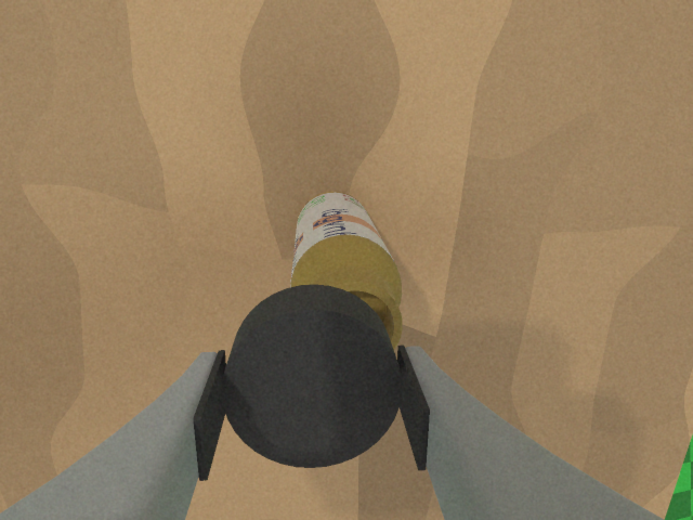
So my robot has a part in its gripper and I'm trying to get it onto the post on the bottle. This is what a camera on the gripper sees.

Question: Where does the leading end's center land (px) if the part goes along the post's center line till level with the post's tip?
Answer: [312, 305]
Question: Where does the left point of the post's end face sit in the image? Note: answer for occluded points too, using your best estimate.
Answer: [306, 334]
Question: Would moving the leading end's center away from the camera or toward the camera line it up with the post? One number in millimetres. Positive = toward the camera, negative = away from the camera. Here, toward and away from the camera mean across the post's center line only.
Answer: -7.6
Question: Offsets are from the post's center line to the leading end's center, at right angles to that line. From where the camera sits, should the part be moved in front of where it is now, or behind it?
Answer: behind
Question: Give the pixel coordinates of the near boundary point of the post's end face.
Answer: [349, 284]
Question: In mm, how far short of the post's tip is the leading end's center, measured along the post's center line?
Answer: 26.5 mm
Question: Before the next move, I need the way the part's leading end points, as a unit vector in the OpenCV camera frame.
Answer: [-0.07, -0.29, 0.95]
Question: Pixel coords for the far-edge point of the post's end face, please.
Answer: [358, 370]
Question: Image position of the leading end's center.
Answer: [312, 358]
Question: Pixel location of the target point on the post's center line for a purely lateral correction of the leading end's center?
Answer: [365, 386]
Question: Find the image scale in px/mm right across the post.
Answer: 4.0
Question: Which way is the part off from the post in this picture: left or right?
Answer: left
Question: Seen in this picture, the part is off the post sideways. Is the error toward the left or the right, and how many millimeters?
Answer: Toward the left, 9.6 mm
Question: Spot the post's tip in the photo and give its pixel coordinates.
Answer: [354, 328]
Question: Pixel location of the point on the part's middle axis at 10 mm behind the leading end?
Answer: [313, 386]
